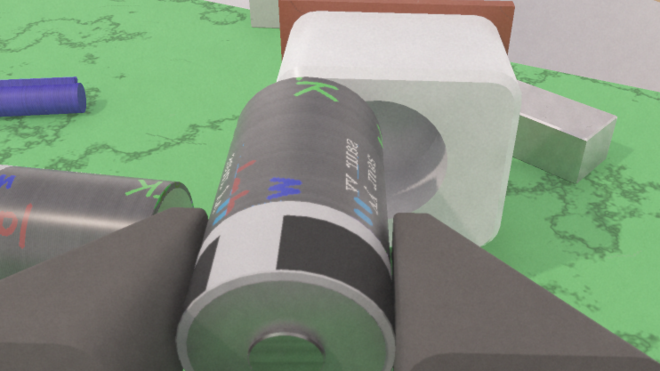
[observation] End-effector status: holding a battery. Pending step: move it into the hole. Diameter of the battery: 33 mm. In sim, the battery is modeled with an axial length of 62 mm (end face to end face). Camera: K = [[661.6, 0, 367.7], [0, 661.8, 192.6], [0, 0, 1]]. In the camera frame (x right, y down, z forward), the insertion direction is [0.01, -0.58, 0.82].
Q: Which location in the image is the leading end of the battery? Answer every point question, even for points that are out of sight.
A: x=309, y=143
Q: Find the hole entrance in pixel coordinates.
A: x=376, y=163
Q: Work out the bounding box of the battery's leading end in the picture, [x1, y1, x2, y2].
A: [235, 76, 381, 201]
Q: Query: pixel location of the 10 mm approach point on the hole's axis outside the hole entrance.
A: x=376, y=188
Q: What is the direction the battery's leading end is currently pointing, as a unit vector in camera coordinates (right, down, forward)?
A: [-0.02, -0.58, 0.81]
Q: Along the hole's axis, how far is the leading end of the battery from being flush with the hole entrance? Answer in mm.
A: 4.6 mm
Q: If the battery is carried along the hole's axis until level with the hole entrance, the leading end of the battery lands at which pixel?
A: x=310, y=132
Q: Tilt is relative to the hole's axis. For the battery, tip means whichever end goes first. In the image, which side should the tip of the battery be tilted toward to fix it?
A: Right
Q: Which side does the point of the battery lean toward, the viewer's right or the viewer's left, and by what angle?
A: The viewer's left, 2°
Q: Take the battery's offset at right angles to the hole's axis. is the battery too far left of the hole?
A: yes
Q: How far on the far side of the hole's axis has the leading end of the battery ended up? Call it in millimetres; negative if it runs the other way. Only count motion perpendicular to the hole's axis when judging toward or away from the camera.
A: -7.1
